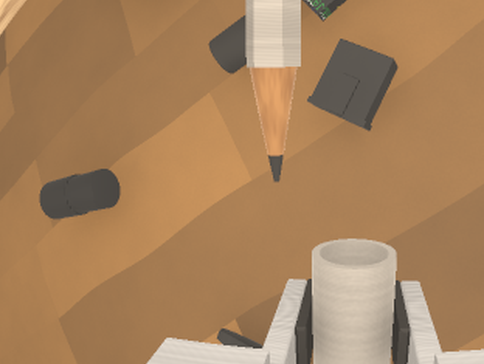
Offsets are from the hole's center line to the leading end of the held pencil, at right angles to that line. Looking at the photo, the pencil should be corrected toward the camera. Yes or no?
No

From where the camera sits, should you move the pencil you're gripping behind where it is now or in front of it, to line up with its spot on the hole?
Behind

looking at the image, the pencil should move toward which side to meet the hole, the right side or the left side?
the right side

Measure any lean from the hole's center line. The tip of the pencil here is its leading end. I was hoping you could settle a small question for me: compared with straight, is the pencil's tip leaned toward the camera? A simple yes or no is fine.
No
